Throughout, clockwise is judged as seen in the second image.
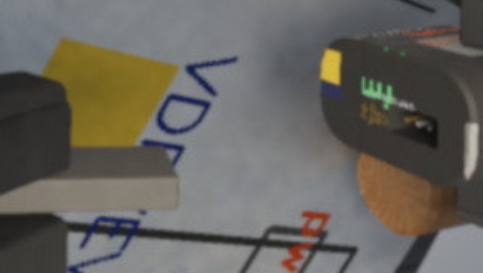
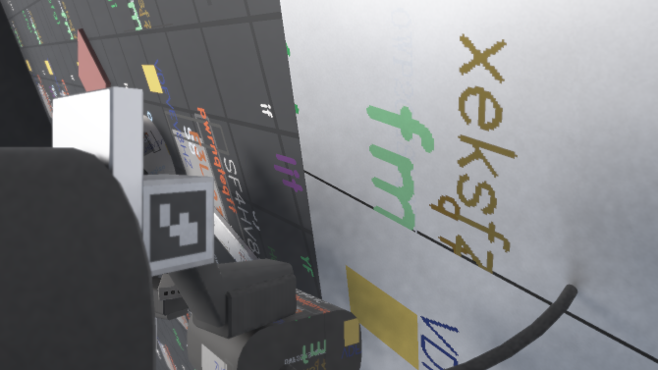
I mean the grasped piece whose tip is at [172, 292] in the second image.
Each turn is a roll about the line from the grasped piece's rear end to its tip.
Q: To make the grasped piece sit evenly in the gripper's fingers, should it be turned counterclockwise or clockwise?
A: clockwise
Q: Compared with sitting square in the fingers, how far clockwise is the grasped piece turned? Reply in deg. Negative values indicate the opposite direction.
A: -5.3
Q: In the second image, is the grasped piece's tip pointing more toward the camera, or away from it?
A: toward
